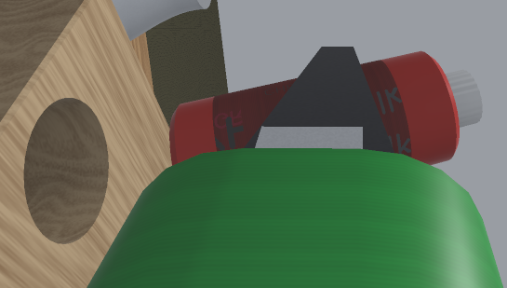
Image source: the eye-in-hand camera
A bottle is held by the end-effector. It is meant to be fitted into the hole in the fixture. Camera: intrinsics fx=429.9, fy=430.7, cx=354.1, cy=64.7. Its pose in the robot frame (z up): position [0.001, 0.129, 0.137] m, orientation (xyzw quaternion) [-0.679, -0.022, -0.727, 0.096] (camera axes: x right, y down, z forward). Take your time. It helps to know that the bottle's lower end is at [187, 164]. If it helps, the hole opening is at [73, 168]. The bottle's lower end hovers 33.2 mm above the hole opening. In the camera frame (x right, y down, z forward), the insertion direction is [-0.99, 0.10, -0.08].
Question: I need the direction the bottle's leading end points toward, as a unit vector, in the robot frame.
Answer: [-0.08, -0.13, -0.99]
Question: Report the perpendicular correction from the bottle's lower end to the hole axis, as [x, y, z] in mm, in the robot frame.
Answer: [-1.8, 3.0, 0.0]
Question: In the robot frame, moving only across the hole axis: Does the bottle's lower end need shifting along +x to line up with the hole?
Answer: no
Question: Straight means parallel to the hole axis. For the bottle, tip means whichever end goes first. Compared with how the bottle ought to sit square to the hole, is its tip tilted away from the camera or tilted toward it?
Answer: Toward it
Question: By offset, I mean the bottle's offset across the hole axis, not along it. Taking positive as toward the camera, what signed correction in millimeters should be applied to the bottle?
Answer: +1.8 mm
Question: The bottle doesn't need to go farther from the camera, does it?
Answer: No, it doesn't.
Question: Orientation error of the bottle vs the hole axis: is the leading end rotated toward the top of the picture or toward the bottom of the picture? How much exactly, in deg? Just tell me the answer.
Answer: 7° down
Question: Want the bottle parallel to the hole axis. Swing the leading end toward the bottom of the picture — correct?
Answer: no
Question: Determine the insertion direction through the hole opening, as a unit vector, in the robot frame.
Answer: [0.00, 0.00, -1.00]
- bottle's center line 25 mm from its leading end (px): [268, 145]
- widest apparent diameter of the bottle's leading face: 111 px
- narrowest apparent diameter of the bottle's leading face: 28 px
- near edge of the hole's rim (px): [23, 172]
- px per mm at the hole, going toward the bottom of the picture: 3.4
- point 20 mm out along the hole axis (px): [141, 160]
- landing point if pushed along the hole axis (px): [76, 177]
